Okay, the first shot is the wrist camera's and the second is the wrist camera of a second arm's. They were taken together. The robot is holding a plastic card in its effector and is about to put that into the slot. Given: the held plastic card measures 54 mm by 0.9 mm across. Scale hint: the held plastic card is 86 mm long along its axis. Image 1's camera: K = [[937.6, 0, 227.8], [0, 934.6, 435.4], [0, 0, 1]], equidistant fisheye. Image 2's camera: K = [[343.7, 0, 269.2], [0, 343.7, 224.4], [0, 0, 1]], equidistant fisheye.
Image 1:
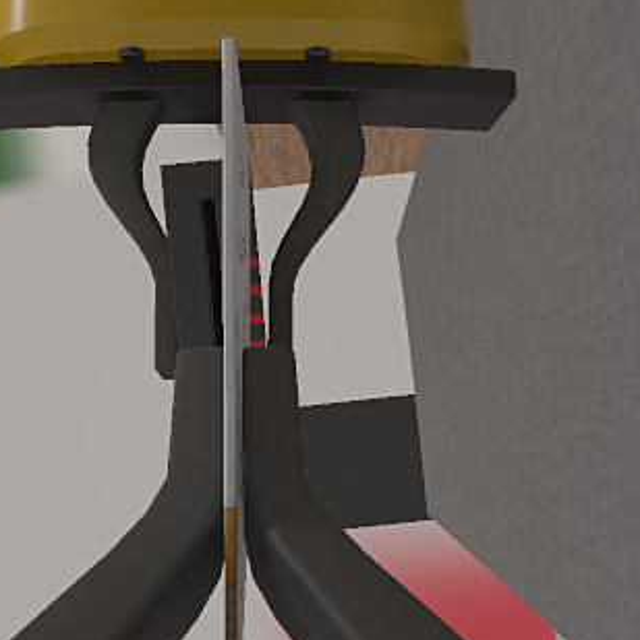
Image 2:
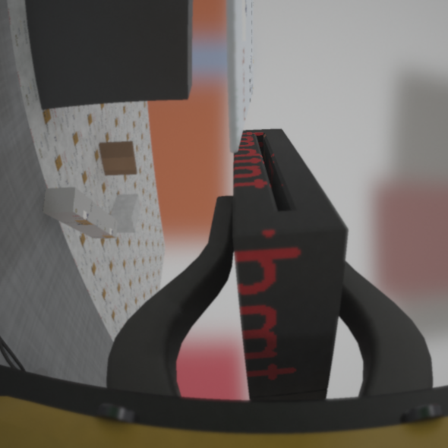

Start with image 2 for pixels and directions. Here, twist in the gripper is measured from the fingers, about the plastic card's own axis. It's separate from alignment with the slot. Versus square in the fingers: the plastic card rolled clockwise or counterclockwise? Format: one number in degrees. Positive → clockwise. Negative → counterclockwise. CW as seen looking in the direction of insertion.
0

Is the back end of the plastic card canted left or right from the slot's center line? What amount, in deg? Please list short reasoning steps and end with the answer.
Leading end at x=246, y=109
10 mm back along its center line: x=245, y=58
If it were straight, that would be at x=244, y=58
The difference has a component of 1.3 px right
At about 5.34 px/mm, that's 1.3 / 5.34 = 0.2 mm
Its back end leans asin(0.2 / 10) = 1° that way, so its leading end points left
Answer: Right, 1 deg

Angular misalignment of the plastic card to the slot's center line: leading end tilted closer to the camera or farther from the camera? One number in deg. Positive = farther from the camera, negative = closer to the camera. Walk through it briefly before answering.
If it were straight, the plastic card would be seen about 82° from end-on
It's seen about 79° from end-on
Its back end leans 82 - 79 = 3° closer to the camera, so its leading end points farther from the camera
Answer: +3

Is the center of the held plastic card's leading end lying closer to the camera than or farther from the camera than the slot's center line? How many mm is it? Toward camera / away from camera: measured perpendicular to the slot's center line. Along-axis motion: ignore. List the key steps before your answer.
Leading end at x=246, y=109, slot at x=268, y=158
Gap along the axis ≈ 11.8 mm
Pushed straight in, it lands at x=248, y=166
Its miss has a component of 8.0 px closer to the camera
Scale that way ≈ 1.33 px/mm
Offset = 8.0 / 1.33 = 6.0 mm
Answer: Closer, 6.0 mm

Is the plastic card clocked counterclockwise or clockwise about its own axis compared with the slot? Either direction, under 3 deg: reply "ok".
Clockwise

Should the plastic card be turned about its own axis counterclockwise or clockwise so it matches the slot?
Counterclockwise

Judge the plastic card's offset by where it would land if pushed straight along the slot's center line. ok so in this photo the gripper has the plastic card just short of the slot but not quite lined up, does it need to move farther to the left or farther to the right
farther to the right

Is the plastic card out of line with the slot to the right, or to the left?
left

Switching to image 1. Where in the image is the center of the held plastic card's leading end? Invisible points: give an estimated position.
x=247, y=331

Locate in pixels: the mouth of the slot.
x=223, y=357

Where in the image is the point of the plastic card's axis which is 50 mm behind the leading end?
x=240, y=367

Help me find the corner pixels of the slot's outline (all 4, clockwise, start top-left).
x=202, y=201, x=214, y=200, x=243, y=504, x=231, y=505

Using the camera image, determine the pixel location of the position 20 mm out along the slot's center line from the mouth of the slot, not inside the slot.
x=221, y=378

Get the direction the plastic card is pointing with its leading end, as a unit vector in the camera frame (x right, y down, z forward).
[0.03, -0.19, 0.98]

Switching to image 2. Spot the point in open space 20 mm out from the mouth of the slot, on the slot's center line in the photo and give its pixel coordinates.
x=265, y=66

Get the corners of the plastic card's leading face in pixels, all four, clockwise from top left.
x=249, y=91, x=253, y=91, x=238, y=149, x=231, y=149

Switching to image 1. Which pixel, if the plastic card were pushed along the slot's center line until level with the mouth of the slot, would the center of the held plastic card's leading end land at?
x=246, y=322

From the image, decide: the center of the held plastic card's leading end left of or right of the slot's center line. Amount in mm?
Right, 3.9 mm
